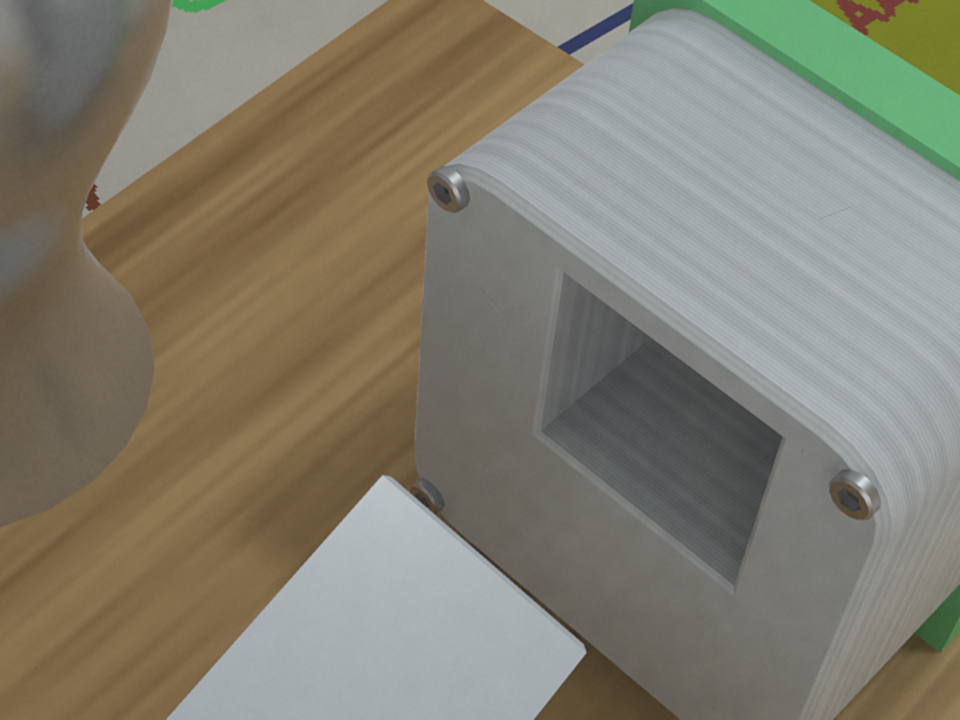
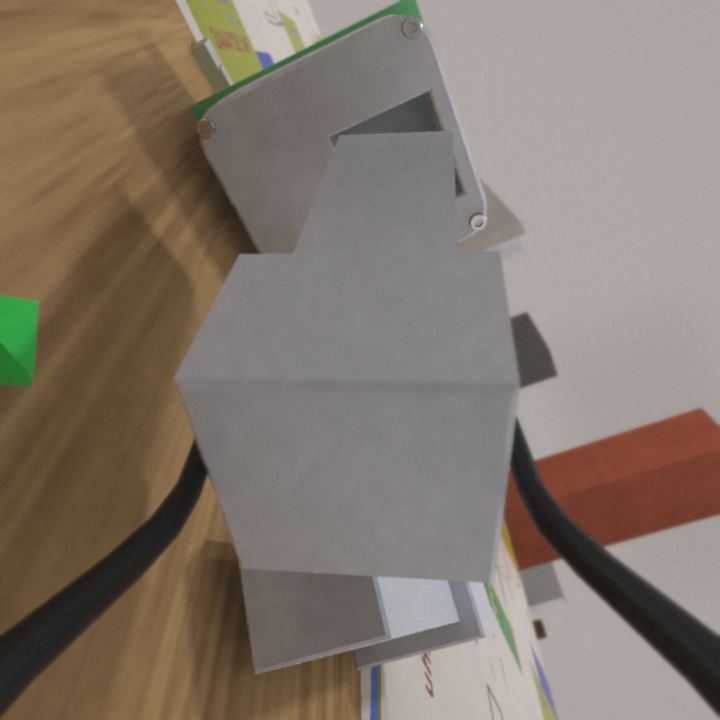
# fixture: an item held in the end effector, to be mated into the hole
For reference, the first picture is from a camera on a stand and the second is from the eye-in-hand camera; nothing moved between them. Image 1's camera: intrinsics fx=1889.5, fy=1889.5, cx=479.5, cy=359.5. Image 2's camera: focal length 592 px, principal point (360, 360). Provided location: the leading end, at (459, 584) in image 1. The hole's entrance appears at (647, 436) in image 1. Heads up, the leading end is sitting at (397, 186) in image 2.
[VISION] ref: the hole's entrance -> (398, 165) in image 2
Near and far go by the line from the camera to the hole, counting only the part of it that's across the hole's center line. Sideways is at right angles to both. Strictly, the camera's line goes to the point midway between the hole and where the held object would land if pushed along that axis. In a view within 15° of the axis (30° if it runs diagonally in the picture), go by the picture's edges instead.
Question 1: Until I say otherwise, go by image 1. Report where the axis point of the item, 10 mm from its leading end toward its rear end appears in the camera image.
(409, 644)
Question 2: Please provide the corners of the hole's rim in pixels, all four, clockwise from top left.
(559, 273), (779, 438), (730, 589), (536, 434)
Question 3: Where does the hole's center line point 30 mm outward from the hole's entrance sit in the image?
(492, 572)
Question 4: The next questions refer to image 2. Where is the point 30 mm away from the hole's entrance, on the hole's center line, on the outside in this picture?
(403, 188)
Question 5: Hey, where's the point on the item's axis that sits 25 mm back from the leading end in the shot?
(392, 224)
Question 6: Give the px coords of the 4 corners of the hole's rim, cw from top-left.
(329, 137), (429, 91), (464, 192), (370, 232)
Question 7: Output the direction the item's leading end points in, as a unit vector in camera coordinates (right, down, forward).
[0.11, -0.63, 0.77]
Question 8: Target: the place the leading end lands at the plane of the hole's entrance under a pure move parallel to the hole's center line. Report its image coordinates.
(392, 161)
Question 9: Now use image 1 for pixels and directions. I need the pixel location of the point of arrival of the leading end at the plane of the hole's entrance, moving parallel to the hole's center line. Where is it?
(633, 432)
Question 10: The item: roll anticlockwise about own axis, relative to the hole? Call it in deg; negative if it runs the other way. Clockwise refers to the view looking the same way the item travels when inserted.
-19.8
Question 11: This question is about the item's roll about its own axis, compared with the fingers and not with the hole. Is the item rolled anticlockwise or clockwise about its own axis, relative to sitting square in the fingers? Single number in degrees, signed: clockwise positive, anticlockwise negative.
-4.2
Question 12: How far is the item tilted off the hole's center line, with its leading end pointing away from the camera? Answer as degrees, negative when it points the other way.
-6.7
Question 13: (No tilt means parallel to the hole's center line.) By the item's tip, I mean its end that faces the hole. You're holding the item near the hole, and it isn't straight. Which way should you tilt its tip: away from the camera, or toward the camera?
away
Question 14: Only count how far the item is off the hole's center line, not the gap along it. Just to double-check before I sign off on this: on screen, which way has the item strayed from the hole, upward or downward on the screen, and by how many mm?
Upward, 2 mm
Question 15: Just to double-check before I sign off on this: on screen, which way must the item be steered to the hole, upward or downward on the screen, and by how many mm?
Downward, 2 mm
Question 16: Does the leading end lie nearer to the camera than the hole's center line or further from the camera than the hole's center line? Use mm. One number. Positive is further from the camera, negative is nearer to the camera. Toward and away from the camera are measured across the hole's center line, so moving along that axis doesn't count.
+2
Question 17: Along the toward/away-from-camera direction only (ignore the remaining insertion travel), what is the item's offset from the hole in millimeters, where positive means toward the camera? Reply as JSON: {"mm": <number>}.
{"mm": -2}
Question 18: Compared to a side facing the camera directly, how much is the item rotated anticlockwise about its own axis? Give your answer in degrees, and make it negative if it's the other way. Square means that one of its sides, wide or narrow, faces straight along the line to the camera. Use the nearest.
-2.4
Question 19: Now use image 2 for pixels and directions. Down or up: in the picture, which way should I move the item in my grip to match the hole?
down
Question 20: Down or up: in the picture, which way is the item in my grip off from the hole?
up
